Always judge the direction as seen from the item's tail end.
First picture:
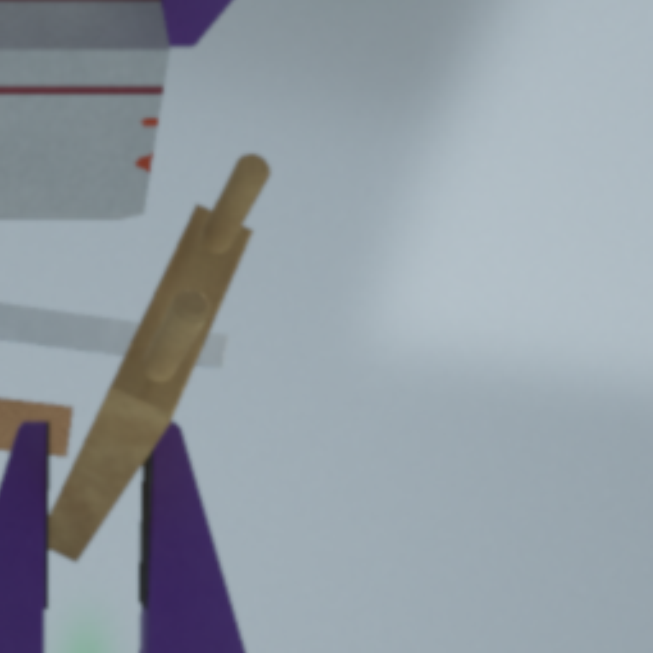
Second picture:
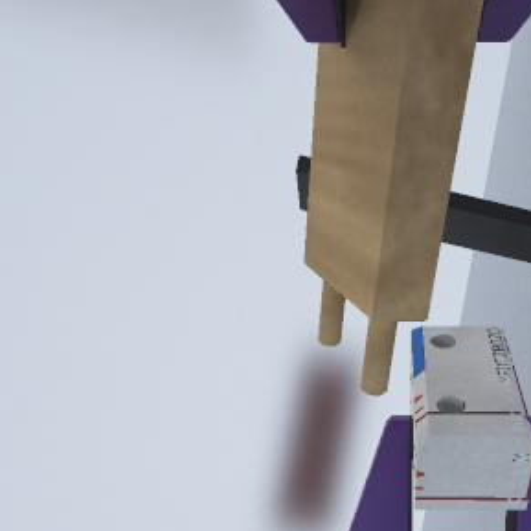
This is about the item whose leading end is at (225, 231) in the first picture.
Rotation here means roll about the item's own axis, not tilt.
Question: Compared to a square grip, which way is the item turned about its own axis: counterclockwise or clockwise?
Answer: counterclockwise
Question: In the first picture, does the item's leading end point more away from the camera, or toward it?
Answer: toward
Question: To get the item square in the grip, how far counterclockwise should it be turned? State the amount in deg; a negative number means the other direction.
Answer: -24
